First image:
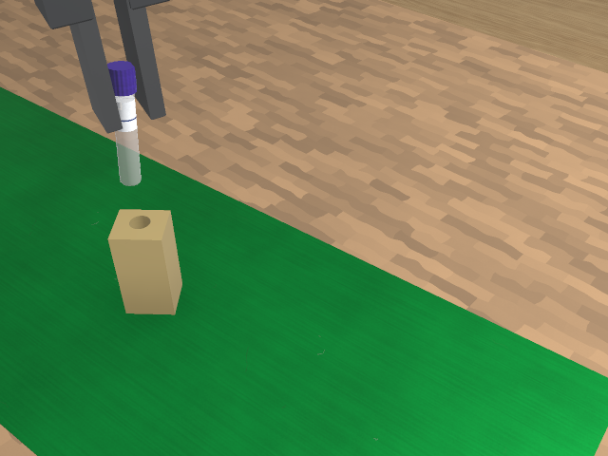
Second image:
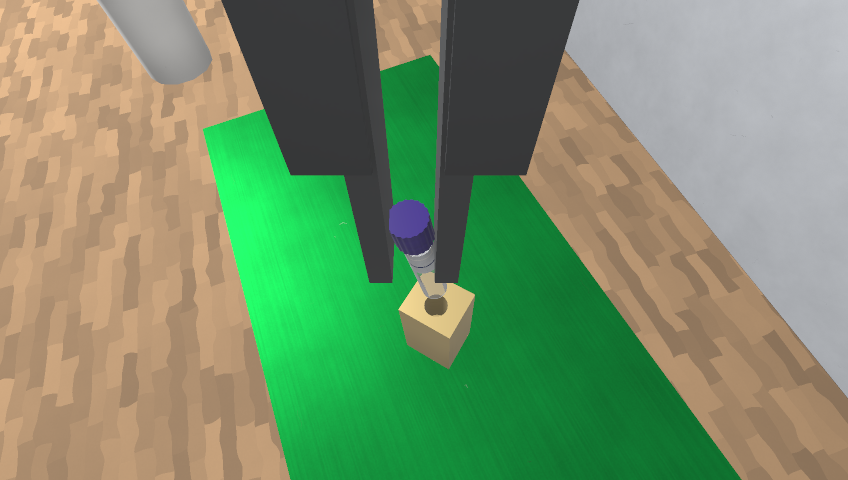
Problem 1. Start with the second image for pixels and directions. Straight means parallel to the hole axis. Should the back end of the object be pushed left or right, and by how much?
Right, 7°
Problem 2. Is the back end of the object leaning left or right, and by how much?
Left, 7°
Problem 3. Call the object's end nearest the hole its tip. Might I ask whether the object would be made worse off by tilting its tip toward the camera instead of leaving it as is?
No
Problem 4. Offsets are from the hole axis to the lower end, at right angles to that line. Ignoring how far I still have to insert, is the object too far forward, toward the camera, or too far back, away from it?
It's too far forward.
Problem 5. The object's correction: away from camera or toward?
Away from the camera.
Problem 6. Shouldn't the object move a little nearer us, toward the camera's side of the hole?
No
